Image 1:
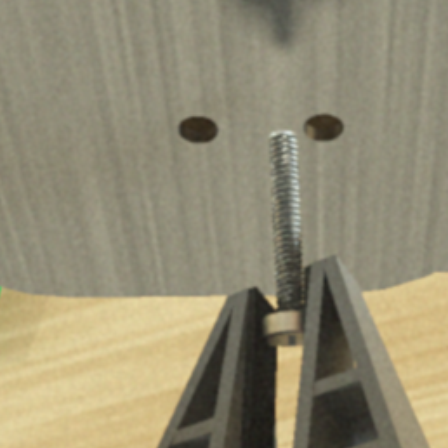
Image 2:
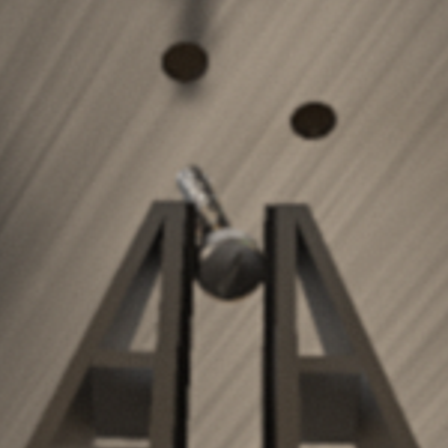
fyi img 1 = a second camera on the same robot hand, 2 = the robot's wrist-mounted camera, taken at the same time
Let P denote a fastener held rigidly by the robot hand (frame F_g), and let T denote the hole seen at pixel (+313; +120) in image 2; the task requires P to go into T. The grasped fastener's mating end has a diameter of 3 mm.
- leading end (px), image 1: x=282, y=136
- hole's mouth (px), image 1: x=198, y=130
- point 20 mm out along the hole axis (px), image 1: x=190, y=276
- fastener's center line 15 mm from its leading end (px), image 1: x=289, y=274
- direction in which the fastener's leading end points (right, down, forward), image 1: [-0.04, -0.96, 0.29]
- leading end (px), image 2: x=192, y=179
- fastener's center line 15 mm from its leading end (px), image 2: x=217, y=240
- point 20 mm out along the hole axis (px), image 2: x=332, y=255
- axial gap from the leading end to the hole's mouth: 7.2 mm
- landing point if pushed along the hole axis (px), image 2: x=190, y=133
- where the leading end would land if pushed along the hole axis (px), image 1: x=283, y=85

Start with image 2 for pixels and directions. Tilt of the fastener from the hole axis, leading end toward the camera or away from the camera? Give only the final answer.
away

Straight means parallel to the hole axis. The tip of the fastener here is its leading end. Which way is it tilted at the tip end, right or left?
left
